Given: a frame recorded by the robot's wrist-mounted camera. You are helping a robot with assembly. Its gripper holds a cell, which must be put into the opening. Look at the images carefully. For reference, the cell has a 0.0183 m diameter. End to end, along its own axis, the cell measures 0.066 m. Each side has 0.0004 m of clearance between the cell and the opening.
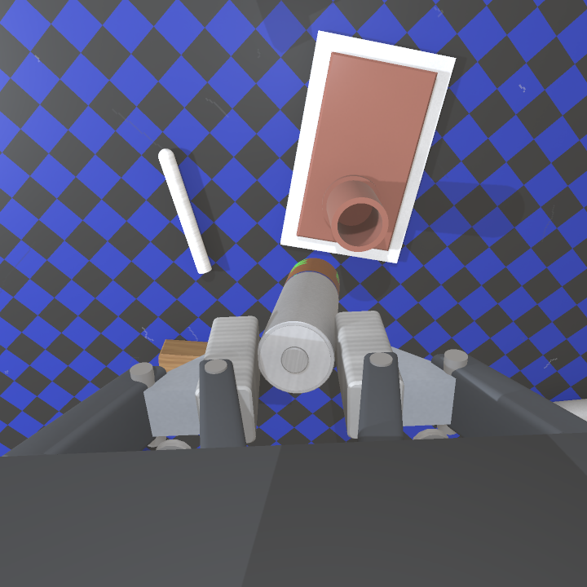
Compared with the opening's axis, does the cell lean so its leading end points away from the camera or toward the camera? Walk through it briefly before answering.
Leading end at (313, 283)
50 mm back along its center line: (300, 335)
If it were straight, that would be at (323, 362)
The difference has a component of 30.0 px toward the camera
At about 3.27 px/mm, that's 30.0 / 3.27 = 9.2 mm
Its rear end leans asin(9.2 / 50) = 11° that way, so its leading end points away from the camera
=> Away
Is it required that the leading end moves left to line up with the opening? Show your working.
Leading end at (313, 283), opening at (359, 225)
Gap along the axis ≈ 43.7 mm
Pushed straight in, it lands at (308, 240)
Its miss has a component of 53.5 px left
Scale that way ≈ 2.37 px/mm
Offset = 53.5 / 2.37 = 22.6 mm
=> No
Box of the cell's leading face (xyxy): [287, 257, 339, 307]
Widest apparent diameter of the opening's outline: 46 px
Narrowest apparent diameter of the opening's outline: 42 px
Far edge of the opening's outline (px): (364, 245)
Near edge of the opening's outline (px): (355, 204)
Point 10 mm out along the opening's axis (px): (363, 233)
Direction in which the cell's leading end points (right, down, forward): [0.11, -0.29, 0.95]
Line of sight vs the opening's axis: 20°
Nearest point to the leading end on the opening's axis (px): (376, 265)
